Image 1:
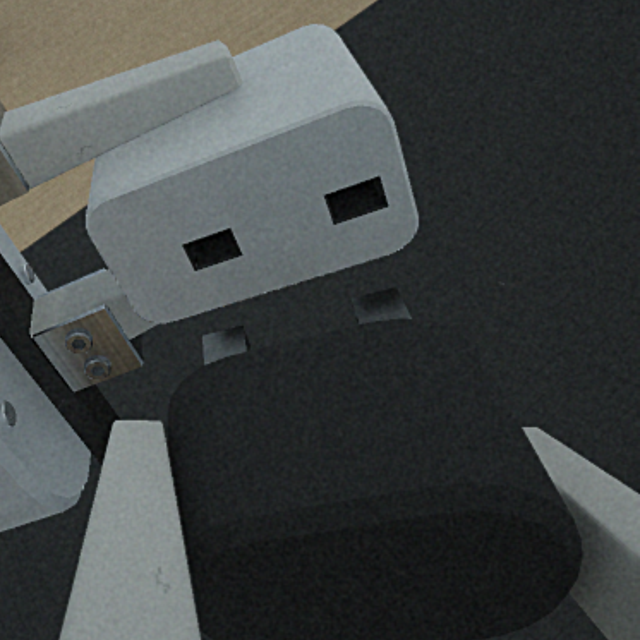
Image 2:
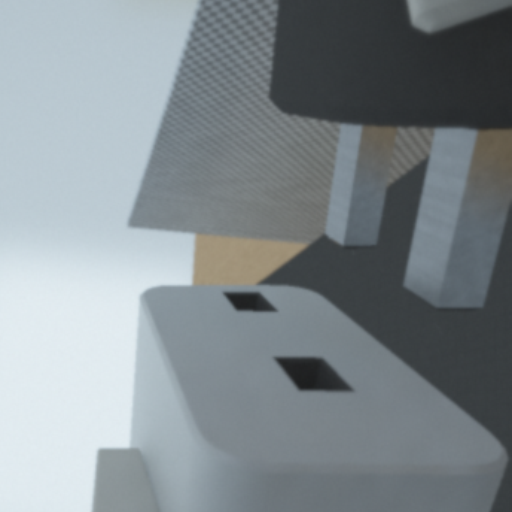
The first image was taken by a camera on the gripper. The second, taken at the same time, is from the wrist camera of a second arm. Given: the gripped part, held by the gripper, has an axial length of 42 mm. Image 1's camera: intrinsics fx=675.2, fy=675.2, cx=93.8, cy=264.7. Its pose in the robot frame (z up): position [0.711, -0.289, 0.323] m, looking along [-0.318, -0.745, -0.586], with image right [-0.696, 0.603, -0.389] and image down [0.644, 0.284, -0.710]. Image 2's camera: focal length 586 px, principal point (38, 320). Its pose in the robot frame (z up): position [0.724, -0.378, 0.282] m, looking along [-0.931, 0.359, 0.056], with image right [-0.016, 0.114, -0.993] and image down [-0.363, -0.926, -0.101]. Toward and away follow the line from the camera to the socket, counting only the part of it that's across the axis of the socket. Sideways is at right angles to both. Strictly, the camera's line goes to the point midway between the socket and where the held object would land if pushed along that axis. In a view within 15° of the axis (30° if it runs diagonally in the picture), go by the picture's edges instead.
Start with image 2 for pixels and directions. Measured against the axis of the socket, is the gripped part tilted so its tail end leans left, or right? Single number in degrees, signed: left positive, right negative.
2
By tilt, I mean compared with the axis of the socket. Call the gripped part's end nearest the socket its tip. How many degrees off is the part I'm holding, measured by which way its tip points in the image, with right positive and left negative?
2°
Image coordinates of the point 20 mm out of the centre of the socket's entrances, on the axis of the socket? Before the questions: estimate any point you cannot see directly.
(302, 167)
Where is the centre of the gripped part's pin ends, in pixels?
(387, 267)
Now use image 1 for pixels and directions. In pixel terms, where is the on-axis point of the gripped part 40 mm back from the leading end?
(361, 573)
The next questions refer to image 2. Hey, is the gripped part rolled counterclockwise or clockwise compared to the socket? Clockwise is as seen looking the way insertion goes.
Clockwise
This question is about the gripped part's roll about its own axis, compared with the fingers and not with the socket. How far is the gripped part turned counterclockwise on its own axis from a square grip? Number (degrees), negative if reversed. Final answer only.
23
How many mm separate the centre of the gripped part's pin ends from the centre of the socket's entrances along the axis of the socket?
9.1 mm
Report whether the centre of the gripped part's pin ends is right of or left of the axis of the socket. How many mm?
Right, 10.5 mm
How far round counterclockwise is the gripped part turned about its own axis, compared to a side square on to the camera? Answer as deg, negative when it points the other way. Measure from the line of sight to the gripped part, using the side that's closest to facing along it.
26
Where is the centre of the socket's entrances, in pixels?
(275, 332)
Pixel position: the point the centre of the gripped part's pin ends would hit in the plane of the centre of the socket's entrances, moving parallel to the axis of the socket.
(370, 340)
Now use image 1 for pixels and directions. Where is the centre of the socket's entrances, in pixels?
(281, 226)
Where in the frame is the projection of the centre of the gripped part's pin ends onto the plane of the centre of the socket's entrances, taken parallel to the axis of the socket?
(288, 282)
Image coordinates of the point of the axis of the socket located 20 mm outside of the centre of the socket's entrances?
(305, 313)
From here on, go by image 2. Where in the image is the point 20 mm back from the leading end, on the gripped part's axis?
(423, 79)
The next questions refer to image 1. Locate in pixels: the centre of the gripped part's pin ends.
(298, 320)
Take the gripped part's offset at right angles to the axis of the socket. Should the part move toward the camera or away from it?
toward
